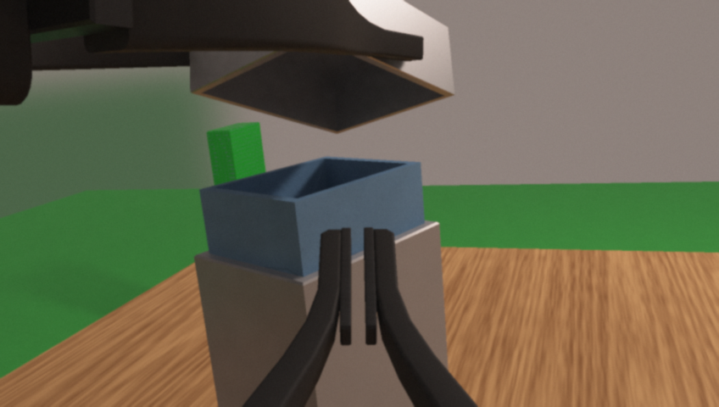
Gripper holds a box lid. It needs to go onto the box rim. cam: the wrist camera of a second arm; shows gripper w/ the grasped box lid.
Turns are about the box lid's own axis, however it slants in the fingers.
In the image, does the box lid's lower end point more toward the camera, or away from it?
toward

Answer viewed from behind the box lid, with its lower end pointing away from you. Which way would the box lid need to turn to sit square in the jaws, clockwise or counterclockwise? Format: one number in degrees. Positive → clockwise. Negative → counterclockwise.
-1.7
